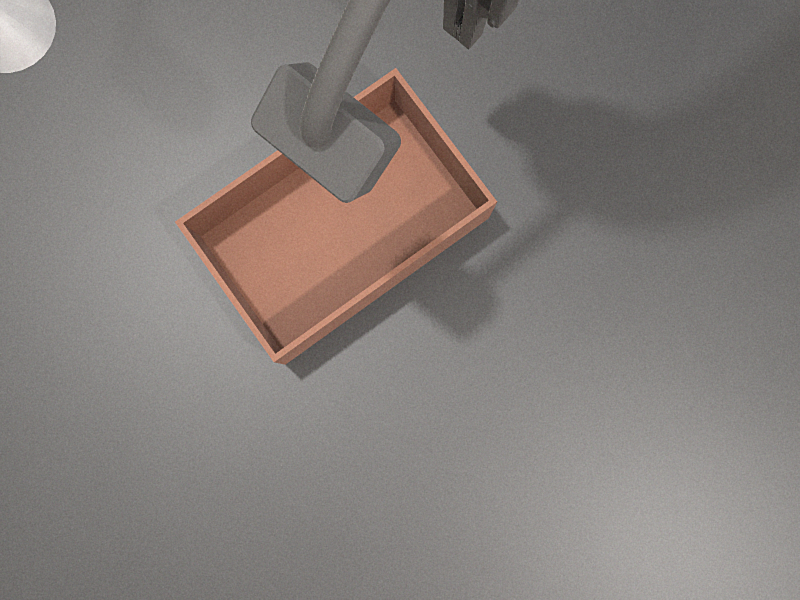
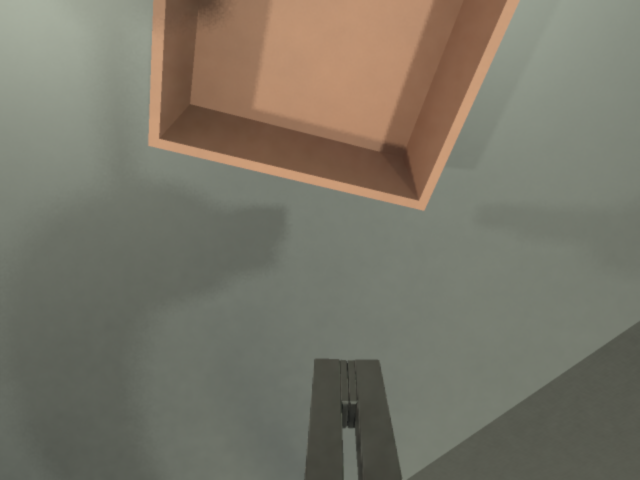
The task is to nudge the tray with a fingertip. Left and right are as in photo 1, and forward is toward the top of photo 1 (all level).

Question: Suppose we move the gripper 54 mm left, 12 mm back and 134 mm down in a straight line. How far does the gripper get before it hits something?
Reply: About 78 mm
